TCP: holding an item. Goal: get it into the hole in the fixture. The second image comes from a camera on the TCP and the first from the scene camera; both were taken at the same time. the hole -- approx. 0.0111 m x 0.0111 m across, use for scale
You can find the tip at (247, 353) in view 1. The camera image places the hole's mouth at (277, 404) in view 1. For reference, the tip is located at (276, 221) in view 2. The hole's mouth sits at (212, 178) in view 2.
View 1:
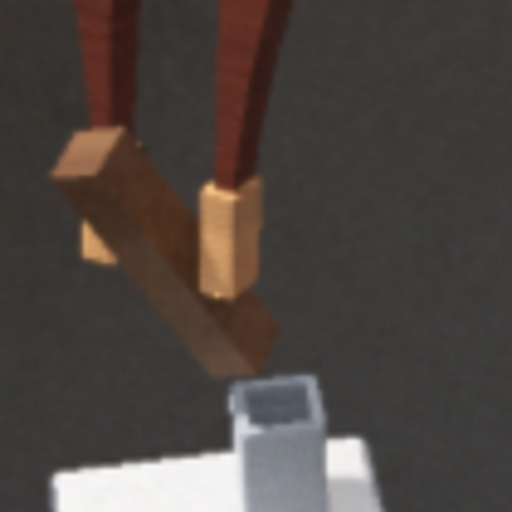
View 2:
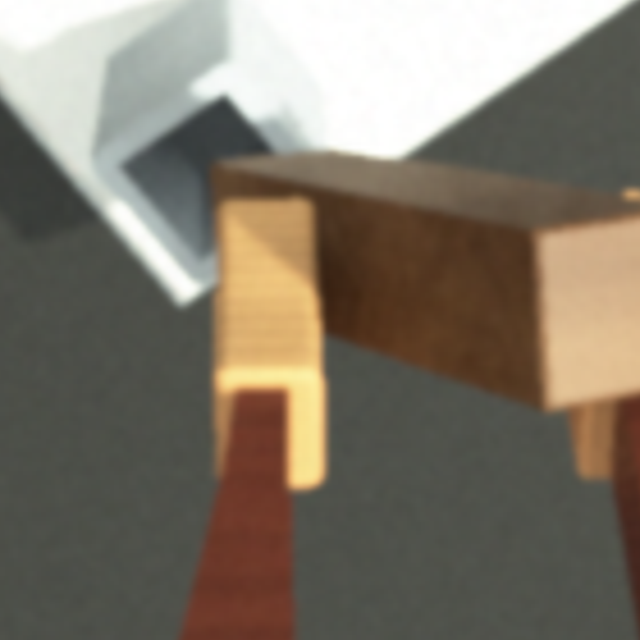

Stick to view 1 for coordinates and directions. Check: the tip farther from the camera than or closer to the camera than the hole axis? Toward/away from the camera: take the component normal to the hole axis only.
farther
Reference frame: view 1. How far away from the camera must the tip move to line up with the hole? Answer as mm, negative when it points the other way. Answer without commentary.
-1.9
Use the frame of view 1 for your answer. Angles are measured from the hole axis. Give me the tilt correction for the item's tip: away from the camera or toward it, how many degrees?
Toward the camera, 4.8°
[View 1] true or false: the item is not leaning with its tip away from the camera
false
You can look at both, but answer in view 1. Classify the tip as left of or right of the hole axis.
left
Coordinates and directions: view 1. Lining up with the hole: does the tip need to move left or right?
right
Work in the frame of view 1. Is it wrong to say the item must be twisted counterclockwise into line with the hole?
No
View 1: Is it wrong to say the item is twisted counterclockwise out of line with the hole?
Yes
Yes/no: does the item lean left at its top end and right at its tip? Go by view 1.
yes
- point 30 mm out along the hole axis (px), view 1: (271, 262)
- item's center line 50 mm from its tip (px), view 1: (91, 159)
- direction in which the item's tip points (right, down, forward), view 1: [0.48, 0.71, 0.52]
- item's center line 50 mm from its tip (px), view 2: (606, 304)
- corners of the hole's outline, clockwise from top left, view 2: (117, 165), (225, 90), (307, 190), (199, 263)
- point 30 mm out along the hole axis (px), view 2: (208, 357)
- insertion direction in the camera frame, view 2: [-0.04, -0.34, 0.94]
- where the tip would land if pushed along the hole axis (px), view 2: (274, 168)
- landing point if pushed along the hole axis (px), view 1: (250, 399)
